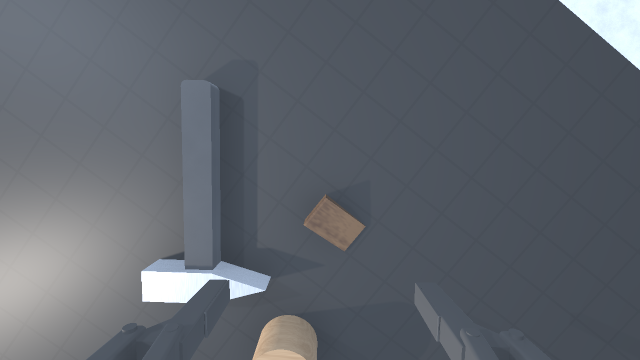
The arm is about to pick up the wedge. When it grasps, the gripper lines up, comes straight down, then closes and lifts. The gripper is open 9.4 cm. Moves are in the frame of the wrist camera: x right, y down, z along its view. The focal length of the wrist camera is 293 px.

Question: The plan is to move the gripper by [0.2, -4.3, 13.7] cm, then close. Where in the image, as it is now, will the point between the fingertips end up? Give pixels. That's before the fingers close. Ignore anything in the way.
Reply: [323, 193]

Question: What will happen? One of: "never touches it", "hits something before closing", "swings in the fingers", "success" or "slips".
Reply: slips
